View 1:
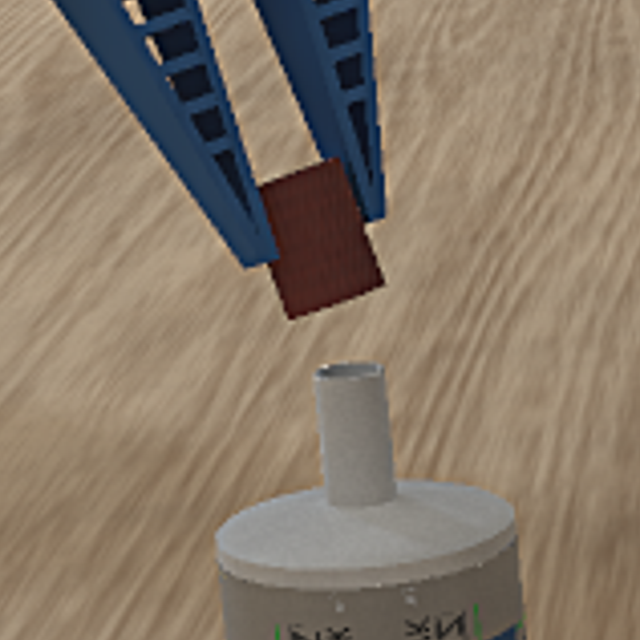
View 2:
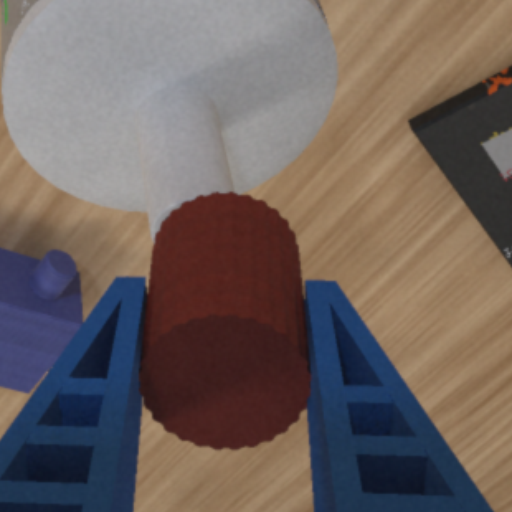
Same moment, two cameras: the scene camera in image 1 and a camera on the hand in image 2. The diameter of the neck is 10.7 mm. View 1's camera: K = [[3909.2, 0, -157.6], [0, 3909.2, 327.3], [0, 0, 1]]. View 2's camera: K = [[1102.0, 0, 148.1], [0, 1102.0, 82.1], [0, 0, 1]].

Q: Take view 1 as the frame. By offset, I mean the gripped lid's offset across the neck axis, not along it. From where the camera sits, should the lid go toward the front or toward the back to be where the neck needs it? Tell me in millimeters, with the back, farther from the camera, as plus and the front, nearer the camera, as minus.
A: -6.2 mm
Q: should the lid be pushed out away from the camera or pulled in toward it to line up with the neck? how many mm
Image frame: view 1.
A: pulled in toward the camera, 6.2 mm
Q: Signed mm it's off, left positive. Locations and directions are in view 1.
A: 0.7 mm
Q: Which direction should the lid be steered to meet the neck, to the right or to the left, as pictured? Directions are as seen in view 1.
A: It should be steered to the right.
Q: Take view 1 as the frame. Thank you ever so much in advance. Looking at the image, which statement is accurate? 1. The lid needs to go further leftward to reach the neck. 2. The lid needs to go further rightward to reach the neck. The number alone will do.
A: 2
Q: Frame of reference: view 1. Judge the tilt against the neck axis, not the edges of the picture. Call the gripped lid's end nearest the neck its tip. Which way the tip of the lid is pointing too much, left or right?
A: It points too much to the right.
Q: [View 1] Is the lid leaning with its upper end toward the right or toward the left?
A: Its upper end is leaning toward the left.
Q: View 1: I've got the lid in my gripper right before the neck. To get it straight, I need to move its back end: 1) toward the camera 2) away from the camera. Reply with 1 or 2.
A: 1
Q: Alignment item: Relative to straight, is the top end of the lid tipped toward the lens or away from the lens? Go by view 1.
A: The top end is tipped 10° away from the lens.
